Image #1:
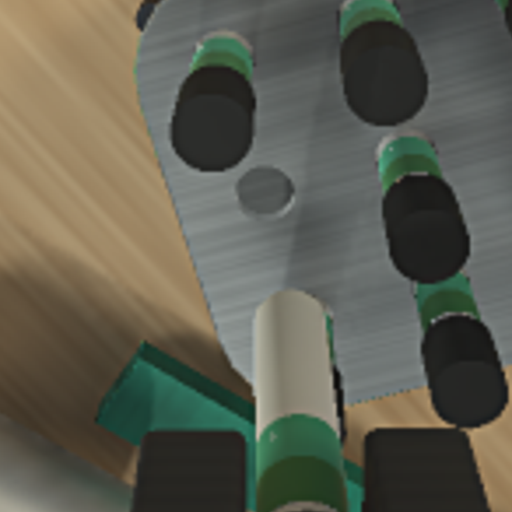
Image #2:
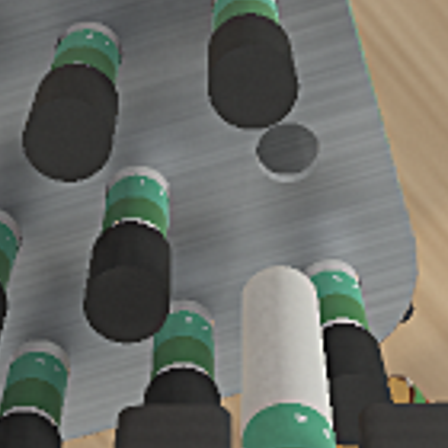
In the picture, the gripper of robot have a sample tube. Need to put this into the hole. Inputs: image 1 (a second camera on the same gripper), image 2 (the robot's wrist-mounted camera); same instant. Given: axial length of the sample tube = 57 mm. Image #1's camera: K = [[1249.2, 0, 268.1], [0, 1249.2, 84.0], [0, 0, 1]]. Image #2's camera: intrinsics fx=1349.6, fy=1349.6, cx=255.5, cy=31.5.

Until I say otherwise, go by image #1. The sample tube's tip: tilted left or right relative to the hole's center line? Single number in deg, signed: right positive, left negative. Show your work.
Tip at (289, 318)
30 mm back along its center line: (299, 462)
If it were straight, that would be at (291, 463)
The difference has a component of 7.5 px right
At about 9.98 px/mm, that's 7.5 / 9.98 = 0.8 mm
Its tail end leans asin(0.8 / 30) = 2° that way, so its tip points left
Answer: -2
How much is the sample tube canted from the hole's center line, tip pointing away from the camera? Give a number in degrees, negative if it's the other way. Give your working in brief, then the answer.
If it were straight, the sample tube would be seen about 28° from end-on
It's seen about 28° from end-on
Its tail end leans 28 - 28 = 0°
Answer: 0
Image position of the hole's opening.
(264, 194)
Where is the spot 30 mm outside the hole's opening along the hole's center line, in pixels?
(261, 282)
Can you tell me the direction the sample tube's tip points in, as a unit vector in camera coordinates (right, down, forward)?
[-0.01, -0.30, 0.95]
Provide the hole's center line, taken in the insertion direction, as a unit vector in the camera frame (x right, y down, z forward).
[0.01, -0.31, 0.95]
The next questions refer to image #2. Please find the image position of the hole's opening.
(288, 152)
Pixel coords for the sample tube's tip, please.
(278, 296)
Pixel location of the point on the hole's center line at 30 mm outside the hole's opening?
(303, 248)
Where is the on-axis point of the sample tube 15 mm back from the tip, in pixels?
(283, 367)
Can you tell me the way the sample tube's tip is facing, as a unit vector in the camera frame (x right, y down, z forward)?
[-0.01, -0.30, 0.95]
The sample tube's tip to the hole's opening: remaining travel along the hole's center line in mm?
40.8 mm
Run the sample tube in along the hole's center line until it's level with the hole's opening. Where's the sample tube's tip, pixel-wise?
(262, 157)
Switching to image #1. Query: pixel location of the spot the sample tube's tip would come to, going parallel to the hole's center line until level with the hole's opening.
(288, 190)
